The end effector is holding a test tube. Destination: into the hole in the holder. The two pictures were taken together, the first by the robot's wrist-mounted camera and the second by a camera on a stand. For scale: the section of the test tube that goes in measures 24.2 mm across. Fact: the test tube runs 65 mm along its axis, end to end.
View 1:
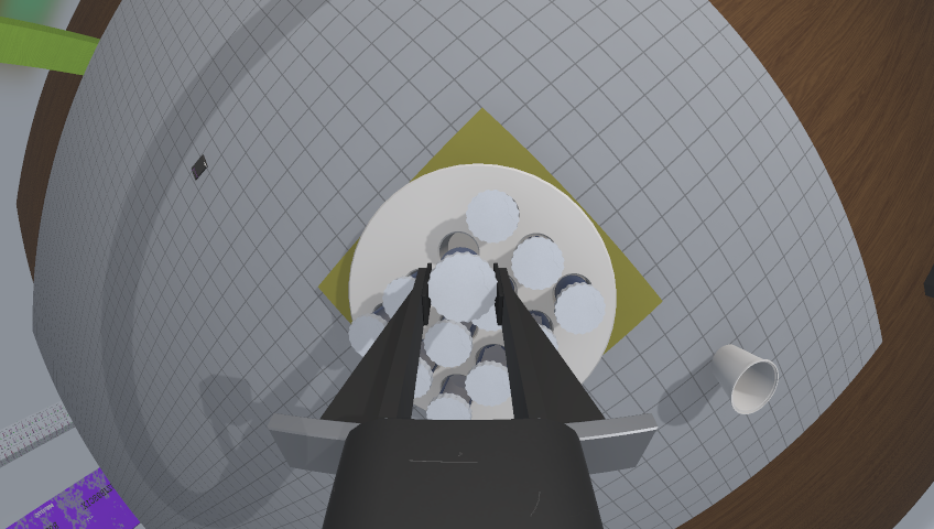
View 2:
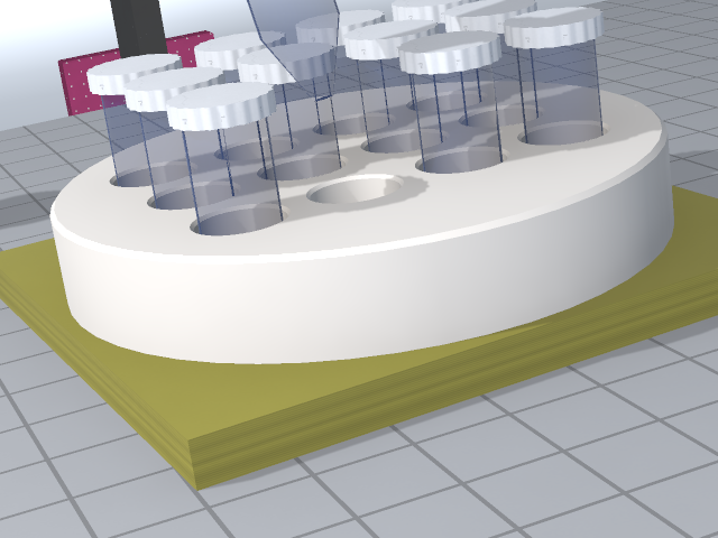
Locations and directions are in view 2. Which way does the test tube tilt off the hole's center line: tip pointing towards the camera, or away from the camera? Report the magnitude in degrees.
5° towards

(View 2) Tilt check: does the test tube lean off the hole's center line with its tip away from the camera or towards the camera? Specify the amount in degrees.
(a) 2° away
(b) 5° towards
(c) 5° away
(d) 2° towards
b

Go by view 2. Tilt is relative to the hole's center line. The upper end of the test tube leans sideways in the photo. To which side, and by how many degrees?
Left, 10°

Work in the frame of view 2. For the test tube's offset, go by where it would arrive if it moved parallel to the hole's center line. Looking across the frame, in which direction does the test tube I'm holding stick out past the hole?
To the left.

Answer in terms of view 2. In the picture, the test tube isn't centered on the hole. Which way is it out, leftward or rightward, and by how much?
Leftward, 5.2 mm

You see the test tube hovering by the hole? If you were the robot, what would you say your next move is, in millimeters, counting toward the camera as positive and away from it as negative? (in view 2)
+4.0 mm

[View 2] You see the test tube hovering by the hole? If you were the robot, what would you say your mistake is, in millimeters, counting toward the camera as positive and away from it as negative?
-4.0 mm
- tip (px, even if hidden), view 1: (460,262)
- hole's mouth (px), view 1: (458,252)
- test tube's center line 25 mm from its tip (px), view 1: (461,270)
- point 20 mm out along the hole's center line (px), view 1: (452,257)
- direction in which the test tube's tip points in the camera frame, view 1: [-0.02, -0.16, 0.99]
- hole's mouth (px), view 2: (354,188)
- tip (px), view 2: (323,98)
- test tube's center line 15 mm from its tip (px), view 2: (307,48)
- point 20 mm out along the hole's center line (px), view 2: (345,122)
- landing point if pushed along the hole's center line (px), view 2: (336,187)
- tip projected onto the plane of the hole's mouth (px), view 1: (467,255)
